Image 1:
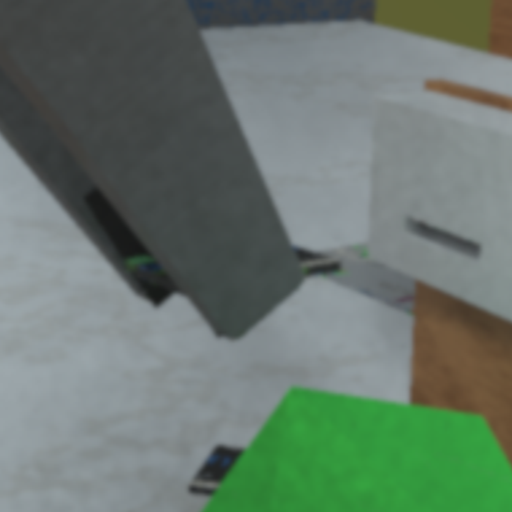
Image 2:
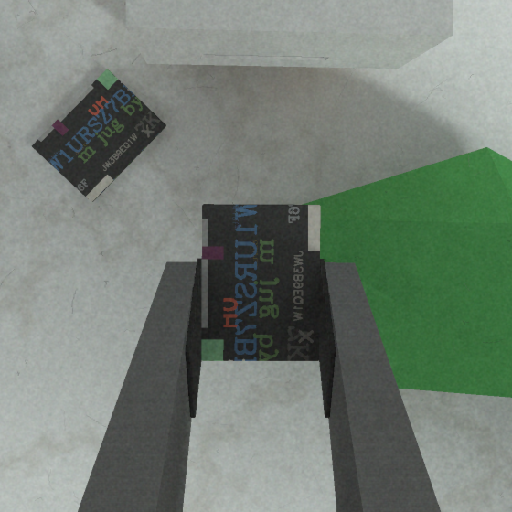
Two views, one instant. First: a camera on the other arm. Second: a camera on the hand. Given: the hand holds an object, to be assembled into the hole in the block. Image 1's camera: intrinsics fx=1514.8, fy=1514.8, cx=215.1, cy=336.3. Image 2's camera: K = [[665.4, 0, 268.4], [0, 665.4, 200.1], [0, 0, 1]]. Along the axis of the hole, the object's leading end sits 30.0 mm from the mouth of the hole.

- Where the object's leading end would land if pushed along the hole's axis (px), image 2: x=262, y=56
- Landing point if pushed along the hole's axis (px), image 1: x=437, y=234
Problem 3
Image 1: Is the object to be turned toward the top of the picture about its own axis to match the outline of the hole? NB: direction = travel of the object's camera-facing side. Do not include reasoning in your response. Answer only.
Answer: No
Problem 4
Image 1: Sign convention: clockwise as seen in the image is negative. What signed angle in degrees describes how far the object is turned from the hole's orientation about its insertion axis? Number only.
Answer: 4
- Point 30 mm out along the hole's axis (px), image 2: x=263, y=204
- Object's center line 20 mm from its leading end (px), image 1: x=212, y=268
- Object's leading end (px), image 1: x=307, y=254
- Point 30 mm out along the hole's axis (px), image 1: x=308, y=258
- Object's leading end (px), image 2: x=261, y=204
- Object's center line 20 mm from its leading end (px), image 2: x=260, y=301
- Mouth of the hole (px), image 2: x=264, y=57
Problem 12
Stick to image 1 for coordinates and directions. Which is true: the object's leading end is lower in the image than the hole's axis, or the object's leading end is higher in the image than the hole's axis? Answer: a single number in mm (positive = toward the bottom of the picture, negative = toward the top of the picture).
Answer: -0.8
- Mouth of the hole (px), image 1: x=439, y=238
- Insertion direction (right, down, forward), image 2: [0.01, -1.00, -0.03]
